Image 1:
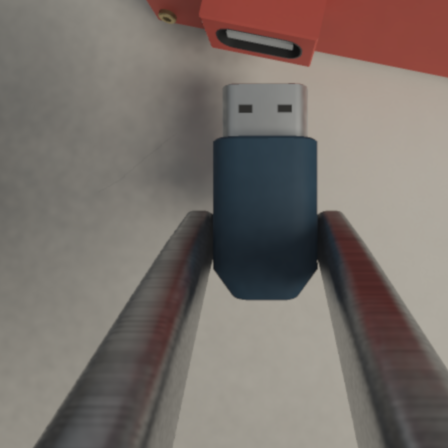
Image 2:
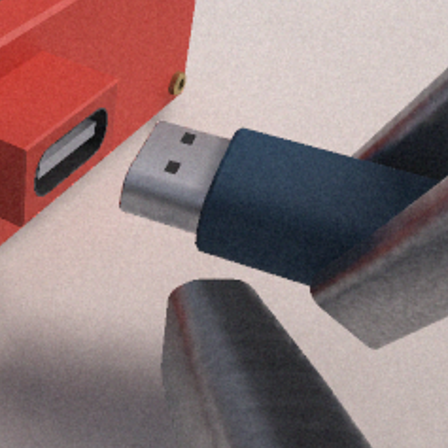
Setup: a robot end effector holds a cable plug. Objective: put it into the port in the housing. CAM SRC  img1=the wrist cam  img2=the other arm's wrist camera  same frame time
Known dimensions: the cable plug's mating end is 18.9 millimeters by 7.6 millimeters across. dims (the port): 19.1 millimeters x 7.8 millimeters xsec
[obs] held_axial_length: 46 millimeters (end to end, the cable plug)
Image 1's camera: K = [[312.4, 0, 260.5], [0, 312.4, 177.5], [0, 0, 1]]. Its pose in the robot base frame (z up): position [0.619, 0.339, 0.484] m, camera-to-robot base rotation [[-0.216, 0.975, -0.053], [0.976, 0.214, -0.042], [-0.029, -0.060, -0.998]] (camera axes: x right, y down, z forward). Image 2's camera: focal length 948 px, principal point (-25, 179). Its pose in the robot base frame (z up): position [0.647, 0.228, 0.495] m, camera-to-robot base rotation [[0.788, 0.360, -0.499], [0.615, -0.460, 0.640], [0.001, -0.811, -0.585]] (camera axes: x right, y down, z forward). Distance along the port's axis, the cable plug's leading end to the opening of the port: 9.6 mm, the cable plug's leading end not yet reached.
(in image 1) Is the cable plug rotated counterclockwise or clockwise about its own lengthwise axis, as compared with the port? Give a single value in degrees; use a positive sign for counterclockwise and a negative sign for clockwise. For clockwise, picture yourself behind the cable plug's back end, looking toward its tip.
-1
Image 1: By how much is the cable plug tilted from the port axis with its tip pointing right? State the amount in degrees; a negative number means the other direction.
-13
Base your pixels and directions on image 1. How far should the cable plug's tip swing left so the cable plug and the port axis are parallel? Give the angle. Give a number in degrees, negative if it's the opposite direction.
-13
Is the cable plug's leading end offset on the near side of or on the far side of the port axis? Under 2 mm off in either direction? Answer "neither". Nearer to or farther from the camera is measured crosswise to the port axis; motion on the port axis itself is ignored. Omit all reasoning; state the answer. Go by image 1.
neither
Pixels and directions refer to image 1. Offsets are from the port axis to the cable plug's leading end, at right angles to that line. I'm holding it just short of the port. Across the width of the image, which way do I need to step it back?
To the left.
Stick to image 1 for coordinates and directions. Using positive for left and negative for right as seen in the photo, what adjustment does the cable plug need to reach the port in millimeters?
+3.5 mm
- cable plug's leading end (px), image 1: (265, 88)
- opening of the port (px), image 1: (258, 44)
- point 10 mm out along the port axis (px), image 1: (249, 86)
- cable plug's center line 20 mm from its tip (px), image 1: (265, 177)
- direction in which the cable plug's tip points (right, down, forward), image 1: [0.00, -1.00, 0.02]
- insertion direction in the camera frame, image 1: [0.22, -0.98, 0.05]
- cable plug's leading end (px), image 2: (140, 163)
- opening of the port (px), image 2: (72, 151)
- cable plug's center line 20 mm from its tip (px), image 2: (276, 203)
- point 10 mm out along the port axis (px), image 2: (130, 175)
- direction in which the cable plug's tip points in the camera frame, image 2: [-0.90, -0.29, 0.33]
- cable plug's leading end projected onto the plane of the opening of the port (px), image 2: (85, 141)
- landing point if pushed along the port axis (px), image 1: (274, 47)
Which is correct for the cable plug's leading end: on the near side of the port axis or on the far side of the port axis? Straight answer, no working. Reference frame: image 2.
far side
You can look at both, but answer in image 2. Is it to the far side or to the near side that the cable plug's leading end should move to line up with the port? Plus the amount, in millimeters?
2.9 mm to the near side
